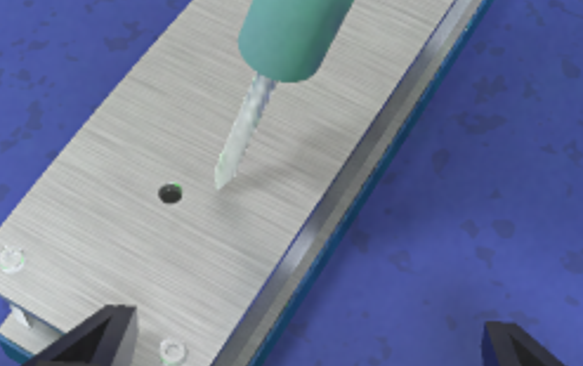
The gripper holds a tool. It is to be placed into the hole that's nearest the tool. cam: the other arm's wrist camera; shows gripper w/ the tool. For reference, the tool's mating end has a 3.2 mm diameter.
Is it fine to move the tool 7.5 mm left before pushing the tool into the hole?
No. Swing the tool's back end 14° left, pivoting on its tip. Then make that move, and push it straight in.
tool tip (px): (217,189)
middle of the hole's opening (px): (170,193)
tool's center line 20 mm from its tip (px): (250,114)
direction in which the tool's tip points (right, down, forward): [-0.31, 0.43, 0.85]
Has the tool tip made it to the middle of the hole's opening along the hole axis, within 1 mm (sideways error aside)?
yes
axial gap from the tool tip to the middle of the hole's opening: 0.7 mm
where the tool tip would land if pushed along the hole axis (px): (217,191)
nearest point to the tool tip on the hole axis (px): (170,190)
